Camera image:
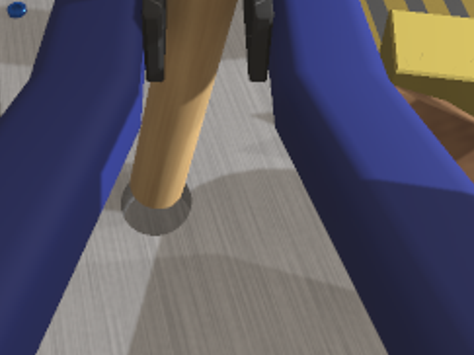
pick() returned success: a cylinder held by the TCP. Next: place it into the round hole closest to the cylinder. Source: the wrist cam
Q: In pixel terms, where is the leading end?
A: (156, 183)
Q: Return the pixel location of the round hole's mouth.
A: (156, 201)
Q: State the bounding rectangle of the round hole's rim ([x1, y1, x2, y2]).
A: [120, 169, 191, 235]
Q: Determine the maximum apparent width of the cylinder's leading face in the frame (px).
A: 54 px
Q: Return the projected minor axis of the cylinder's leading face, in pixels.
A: 49 px
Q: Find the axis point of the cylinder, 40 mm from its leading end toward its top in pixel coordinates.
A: (197, 19)
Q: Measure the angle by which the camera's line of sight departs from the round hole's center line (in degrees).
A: 31°
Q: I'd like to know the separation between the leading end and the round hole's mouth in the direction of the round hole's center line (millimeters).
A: 1.8 mm
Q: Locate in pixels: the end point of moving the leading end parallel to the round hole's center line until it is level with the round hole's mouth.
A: (157, 189)
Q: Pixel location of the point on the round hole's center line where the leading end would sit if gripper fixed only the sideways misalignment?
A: (156, 195)
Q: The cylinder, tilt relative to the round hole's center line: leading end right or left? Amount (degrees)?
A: Left, 10°
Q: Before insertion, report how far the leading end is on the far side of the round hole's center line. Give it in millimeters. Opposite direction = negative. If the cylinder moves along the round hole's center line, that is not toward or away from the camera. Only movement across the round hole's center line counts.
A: 2.2
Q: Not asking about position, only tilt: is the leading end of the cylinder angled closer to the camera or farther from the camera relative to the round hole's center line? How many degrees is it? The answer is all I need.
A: Farther, 1°
